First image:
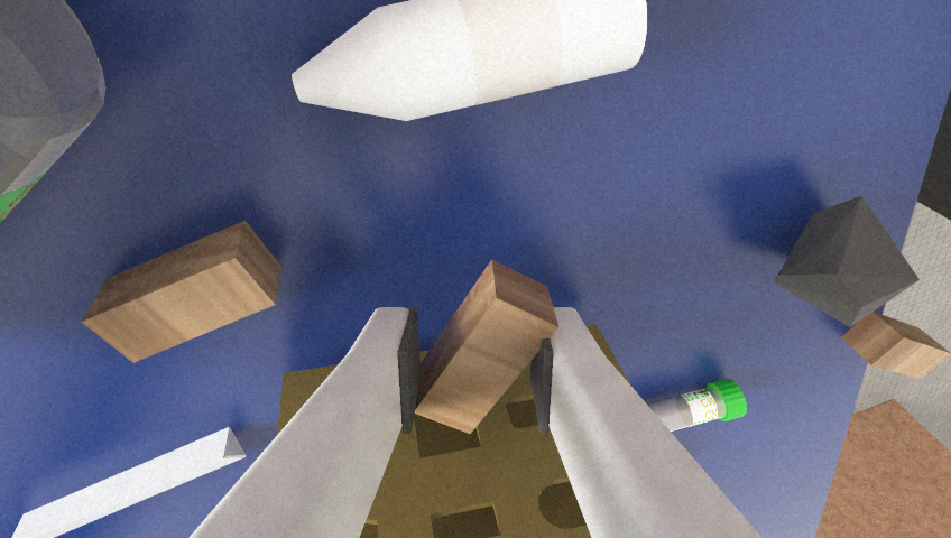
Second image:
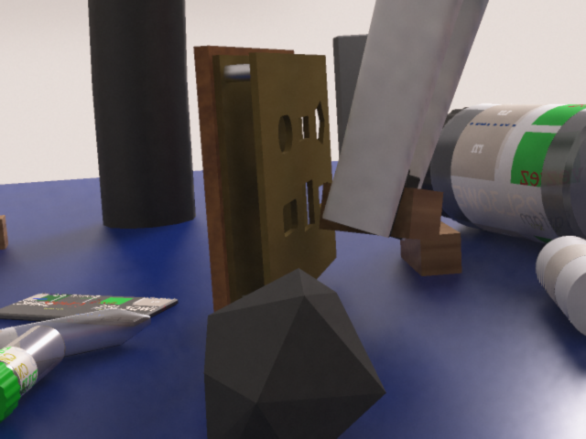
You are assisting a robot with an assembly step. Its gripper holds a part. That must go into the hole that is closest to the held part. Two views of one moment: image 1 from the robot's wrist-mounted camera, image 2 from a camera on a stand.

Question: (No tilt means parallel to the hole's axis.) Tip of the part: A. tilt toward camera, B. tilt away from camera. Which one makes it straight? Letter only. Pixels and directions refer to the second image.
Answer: A
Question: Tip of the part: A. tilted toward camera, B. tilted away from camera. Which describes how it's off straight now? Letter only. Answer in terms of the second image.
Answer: B
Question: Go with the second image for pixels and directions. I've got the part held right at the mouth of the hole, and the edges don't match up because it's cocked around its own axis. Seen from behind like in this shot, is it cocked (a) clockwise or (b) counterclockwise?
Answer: a
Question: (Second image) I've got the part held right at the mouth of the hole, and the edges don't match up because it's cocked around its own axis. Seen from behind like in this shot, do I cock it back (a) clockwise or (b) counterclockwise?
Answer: b
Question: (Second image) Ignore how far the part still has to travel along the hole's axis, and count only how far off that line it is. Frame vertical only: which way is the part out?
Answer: Toward the bottom
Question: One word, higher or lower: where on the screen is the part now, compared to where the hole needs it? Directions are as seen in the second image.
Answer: lower
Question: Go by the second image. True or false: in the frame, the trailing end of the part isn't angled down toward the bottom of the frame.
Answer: False
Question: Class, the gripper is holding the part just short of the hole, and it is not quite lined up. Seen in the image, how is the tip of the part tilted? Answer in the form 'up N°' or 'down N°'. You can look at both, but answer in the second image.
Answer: up 5°
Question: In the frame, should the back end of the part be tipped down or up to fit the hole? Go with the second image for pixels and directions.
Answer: up
